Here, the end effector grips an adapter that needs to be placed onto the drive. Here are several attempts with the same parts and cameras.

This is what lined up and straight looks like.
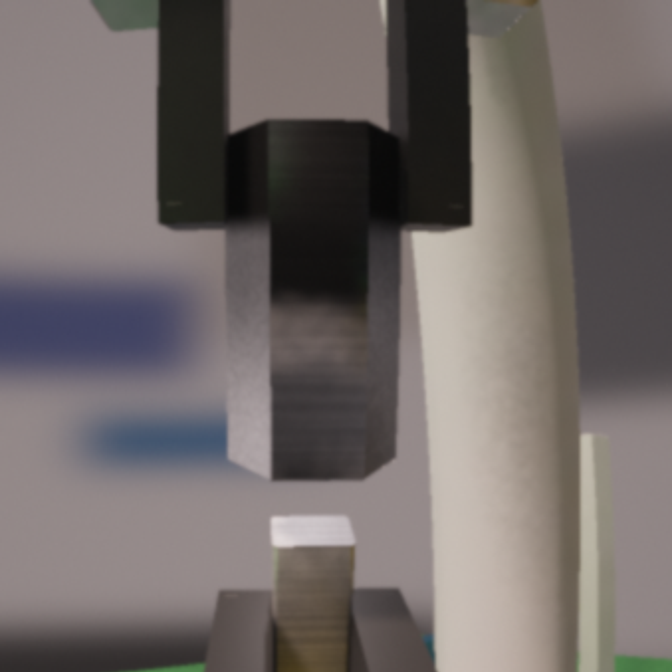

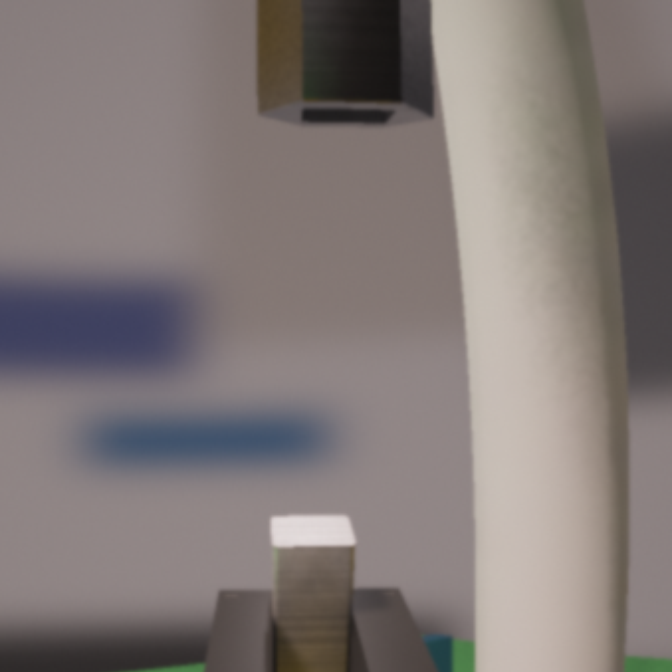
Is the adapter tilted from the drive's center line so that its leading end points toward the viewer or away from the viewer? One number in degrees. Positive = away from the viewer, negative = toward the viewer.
+4
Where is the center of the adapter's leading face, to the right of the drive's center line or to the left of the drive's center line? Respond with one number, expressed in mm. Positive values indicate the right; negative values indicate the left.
+4.9
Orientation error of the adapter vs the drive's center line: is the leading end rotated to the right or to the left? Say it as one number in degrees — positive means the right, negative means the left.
0
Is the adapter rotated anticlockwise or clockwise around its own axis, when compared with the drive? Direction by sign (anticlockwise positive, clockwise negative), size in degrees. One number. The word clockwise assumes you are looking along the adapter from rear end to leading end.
-2
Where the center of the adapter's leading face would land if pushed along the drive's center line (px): (342, 531)
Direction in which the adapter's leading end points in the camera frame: [0.01, 0.94, 0.34]
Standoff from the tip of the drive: 63.8 mm

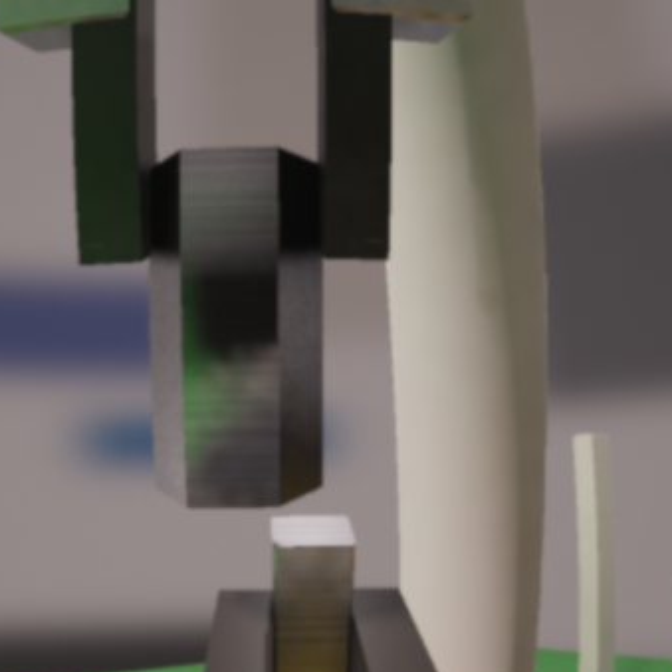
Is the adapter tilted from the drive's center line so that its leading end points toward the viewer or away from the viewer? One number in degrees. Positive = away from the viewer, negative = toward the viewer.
-4
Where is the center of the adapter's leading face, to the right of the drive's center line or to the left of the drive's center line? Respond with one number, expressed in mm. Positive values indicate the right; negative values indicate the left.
-11.5
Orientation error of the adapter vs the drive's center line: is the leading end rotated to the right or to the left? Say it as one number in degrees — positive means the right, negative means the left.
0
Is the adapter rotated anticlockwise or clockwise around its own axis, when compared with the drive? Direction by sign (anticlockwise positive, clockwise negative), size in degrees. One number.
-1
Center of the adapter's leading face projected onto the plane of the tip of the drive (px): (239, 533)
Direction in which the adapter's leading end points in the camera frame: [0.01, 0.97, 0.22]
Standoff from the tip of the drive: 7.4 mm

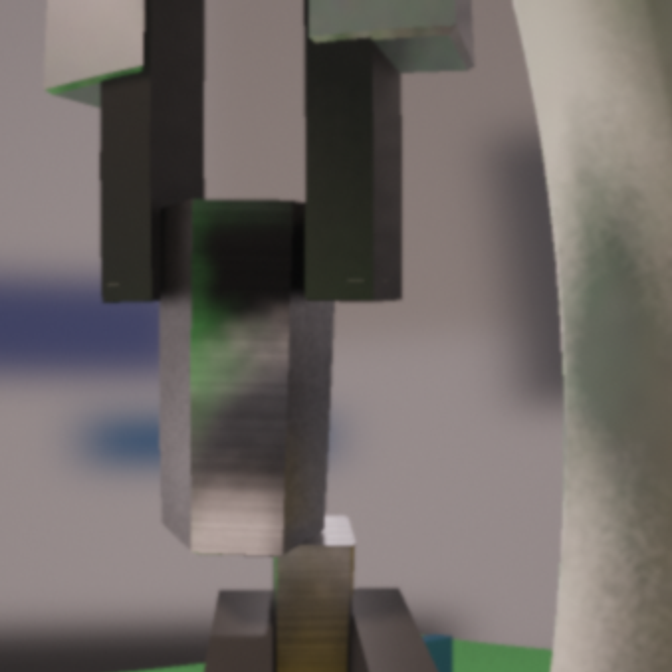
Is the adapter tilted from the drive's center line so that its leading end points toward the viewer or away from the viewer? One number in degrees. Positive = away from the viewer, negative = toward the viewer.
0
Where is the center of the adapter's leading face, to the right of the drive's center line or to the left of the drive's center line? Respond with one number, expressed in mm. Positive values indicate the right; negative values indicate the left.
-11.0
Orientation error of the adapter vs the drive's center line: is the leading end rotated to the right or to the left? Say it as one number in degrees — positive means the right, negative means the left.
-2
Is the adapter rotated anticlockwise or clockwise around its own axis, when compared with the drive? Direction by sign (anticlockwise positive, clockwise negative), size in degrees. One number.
-2
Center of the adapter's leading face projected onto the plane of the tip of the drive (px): (242, 531)
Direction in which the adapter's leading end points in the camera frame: [-0.03, 0.96, 0.28]
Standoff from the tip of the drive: 0.5 mm

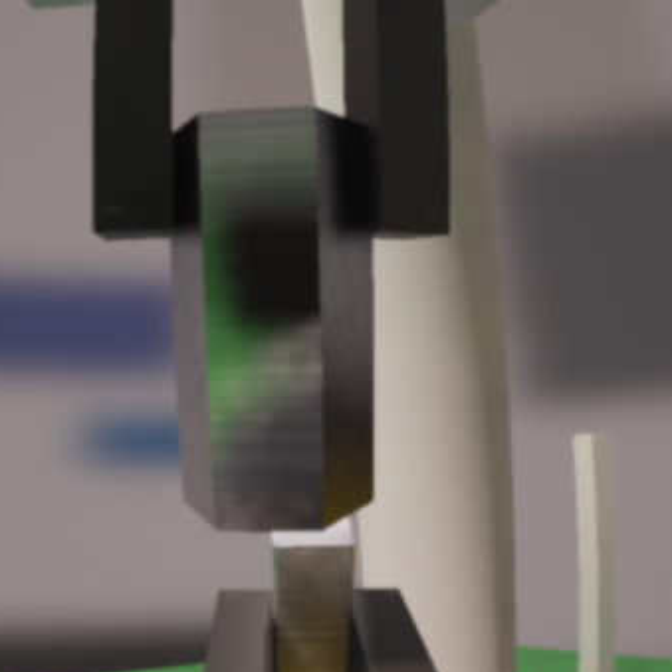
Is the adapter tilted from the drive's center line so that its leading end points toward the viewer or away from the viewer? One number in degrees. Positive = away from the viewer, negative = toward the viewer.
-1
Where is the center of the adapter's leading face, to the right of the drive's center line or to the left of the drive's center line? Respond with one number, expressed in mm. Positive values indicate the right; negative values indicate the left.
-5.0
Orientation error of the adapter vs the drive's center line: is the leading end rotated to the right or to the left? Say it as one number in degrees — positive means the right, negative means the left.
+1
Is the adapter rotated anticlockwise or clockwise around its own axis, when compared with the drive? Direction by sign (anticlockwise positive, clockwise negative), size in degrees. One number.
-6
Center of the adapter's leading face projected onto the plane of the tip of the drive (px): (277, 567)
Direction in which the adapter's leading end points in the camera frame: [0.03, 0.96, 0.27]
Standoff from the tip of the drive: 9.5 mm

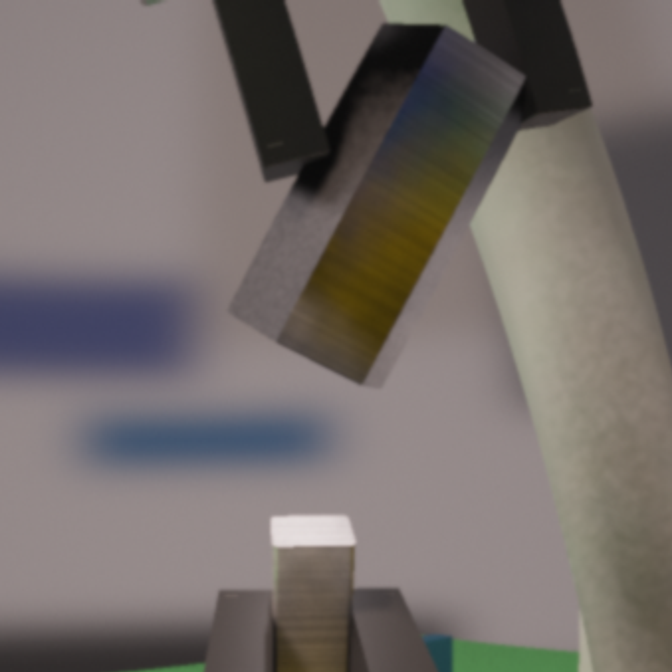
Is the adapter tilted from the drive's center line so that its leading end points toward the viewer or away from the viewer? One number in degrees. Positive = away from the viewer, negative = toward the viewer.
-2
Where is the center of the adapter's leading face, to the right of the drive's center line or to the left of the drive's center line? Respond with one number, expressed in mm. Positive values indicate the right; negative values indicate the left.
-1.1
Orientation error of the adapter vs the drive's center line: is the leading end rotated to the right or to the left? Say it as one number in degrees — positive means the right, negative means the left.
-27
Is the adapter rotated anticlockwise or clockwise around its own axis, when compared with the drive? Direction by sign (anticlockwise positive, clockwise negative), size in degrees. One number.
+7
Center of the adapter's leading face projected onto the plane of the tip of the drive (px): (304, 535)
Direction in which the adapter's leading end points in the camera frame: [-0.46, 0.86, 0.24]
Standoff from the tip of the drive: 28.6 mm

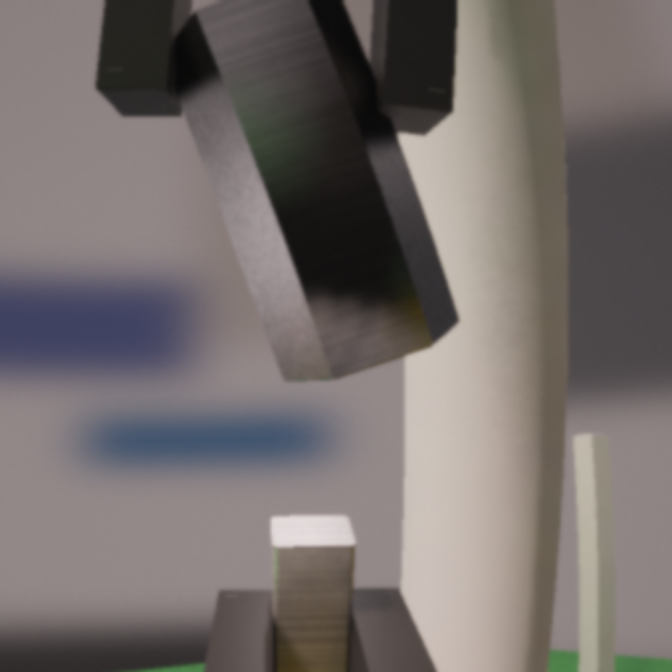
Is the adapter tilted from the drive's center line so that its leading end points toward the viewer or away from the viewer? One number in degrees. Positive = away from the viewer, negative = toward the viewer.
+2
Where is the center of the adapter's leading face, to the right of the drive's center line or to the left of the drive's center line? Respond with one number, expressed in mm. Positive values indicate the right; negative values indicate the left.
+8.5
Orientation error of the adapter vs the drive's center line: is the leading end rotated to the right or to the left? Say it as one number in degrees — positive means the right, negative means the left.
+19
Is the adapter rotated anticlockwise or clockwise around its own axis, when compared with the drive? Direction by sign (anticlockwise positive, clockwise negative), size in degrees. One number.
-2
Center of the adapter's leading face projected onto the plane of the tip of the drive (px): (366, 550)
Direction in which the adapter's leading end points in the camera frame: [0.34, 0.90, 0.27]
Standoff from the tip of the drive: 29.2 mm

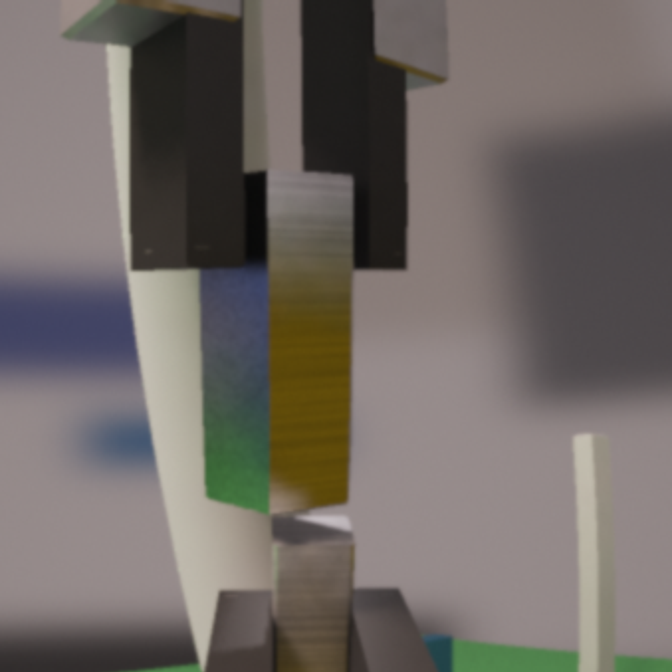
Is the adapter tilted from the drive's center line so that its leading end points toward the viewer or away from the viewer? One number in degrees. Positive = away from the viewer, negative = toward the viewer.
0
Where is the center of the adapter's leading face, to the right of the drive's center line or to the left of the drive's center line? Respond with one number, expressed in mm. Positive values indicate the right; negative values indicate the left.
-5.1
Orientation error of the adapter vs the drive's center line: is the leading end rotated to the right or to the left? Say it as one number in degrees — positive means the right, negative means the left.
0
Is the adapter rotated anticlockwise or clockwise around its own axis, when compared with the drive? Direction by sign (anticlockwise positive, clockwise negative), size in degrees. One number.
+22
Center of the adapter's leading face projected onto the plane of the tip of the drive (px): (280, 518)
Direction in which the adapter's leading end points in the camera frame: [0.01, 0.96, 0.28]
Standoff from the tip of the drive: 5.1 mm
